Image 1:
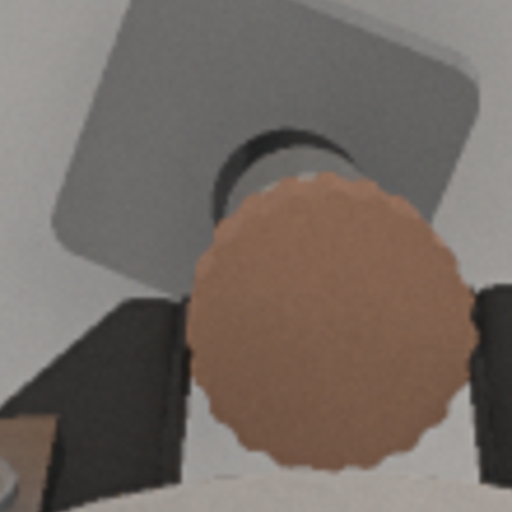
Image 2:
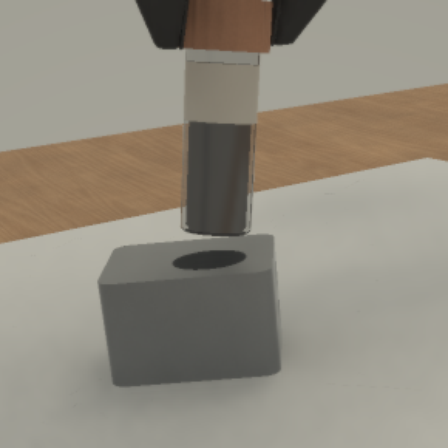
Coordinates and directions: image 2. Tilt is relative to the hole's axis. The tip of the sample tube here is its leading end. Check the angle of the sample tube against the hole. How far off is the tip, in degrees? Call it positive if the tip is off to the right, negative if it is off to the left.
-8°

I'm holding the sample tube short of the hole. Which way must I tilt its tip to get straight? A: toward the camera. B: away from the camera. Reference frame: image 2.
B

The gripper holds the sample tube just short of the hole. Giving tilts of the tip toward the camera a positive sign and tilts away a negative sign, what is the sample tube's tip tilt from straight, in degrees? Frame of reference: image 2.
+5°

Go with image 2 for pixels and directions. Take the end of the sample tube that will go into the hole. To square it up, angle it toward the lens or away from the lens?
Away from the lens

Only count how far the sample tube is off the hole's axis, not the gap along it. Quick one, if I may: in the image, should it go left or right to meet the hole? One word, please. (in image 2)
left

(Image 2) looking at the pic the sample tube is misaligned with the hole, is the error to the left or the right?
to the right
